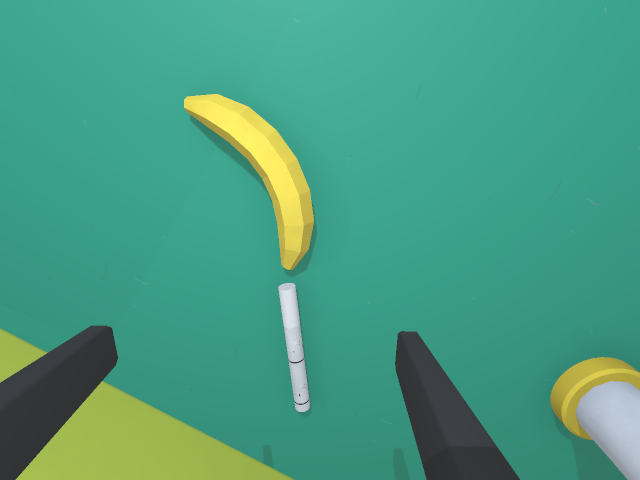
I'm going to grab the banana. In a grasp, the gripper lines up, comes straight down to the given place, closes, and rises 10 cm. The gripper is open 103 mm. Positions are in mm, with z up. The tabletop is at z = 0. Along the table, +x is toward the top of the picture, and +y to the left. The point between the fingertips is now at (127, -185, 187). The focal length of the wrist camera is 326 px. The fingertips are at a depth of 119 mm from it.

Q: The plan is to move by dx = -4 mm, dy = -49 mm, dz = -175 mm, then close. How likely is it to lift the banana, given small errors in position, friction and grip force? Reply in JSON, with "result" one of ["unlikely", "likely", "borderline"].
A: {"result": "unlikely"}

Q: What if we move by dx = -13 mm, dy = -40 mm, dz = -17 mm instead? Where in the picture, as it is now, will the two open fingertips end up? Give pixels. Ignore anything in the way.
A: (237, 348) and (480, 352)

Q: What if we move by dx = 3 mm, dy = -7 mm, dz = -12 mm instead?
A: (150, 318) and (408, 322)

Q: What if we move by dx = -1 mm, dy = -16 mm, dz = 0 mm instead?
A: (159, 347) and (441, 352)

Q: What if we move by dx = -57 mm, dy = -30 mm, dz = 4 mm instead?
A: (207, 471) and (464, 478)

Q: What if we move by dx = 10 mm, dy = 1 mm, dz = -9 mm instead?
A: (122, 306) and (390, 311)

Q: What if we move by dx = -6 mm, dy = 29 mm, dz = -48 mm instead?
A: (118, 297) and (318, 301)

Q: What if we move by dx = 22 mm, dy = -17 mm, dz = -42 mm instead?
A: (198, 251) and (417, 254)
